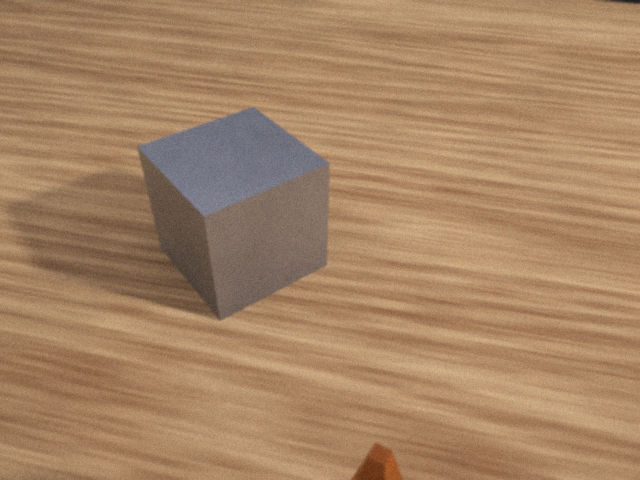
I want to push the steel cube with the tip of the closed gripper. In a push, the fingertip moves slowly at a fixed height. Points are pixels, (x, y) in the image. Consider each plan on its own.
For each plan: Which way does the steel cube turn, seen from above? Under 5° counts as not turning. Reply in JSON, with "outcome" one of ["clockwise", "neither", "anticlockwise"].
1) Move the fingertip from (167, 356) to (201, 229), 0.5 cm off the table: {"outcome": "clockwise"}
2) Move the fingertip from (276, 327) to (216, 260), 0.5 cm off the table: {"outcome": "clockwise"}
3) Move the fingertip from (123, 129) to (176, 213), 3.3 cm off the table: {"outcome": "anticlockwise"}
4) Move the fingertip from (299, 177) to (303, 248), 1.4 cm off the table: {"outcome": "clockwise"}
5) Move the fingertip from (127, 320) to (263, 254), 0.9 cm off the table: {"outcome": "anticlockwise"}
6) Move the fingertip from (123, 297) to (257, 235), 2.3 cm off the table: {"outcome": "anticlockwise"}
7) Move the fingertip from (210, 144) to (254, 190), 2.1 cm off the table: {"outcome": "clockwise"}
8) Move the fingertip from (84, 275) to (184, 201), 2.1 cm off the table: {"outcome": "clockwise"}
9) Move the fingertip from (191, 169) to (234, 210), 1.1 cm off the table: {"outcome": "clockwise"}
